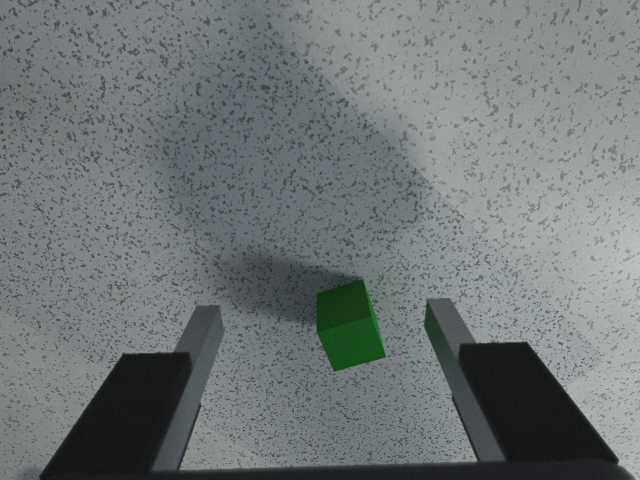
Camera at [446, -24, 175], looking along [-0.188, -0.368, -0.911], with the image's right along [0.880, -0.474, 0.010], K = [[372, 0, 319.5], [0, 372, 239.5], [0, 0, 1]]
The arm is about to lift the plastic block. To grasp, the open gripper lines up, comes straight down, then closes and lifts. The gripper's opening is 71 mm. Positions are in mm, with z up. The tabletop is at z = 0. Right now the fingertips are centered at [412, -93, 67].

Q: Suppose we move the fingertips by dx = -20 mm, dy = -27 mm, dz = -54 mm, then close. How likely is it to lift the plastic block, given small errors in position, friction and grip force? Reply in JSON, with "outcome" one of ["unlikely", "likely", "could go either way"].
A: {"outcome": "likely"}
